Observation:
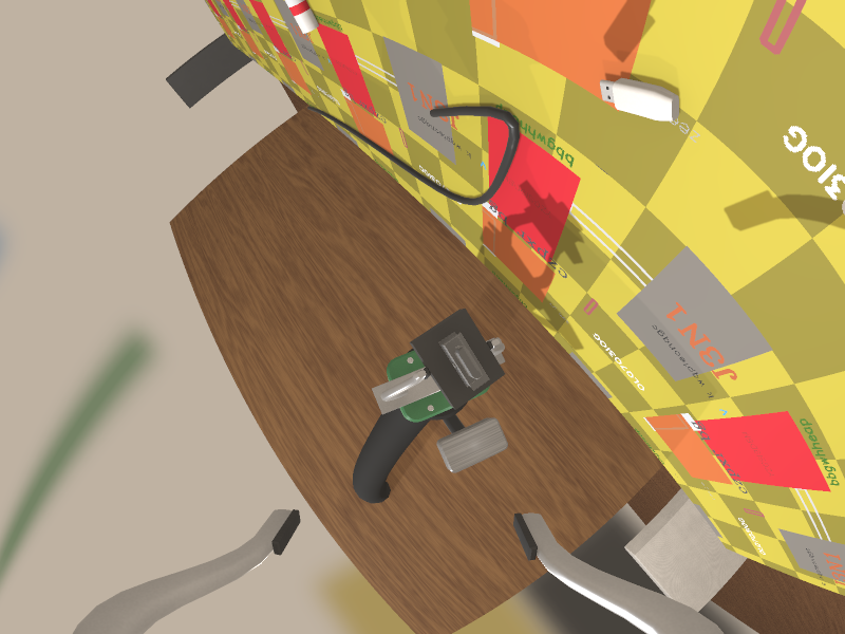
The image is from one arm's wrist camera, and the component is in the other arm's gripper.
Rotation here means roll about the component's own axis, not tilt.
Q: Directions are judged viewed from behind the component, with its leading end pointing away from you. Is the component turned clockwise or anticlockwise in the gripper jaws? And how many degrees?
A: clockwise, 12°

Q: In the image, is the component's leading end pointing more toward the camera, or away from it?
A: toward
